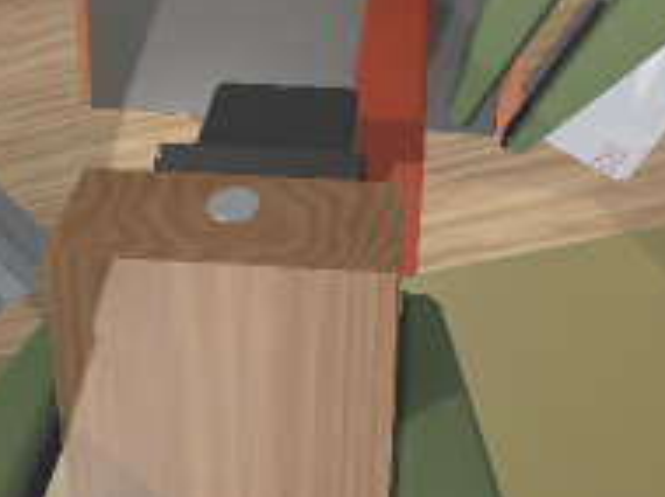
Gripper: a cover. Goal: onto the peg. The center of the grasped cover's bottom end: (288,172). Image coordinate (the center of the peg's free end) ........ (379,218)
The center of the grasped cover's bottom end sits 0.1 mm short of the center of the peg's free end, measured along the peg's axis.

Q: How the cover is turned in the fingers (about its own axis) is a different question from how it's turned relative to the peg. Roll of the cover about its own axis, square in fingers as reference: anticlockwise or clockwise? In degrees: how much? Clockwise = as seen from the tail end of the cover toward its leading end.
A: 0°
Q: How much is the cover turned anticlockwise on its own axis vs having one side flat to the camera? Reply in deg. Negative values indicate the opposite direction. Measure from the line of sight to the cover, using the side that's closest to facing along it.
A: +11
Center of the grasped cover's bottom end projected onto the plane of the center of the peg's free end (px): (288,171)
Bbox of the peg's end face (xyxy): [336, 154, 424, 279]
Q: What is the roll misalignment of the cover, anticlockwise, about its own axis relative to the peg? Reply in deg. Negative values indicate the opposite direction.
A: +2
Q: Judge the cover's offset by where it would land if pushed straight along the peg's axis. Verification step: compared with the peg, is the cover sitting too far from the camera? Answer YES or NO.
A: NO
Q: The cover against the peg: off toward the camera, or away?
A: toward the camera
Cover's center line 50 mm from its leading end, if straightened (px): (231,428)
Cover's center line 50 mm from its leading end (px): (231,428)
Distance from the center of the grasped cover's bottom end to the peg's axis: 16.3 mm
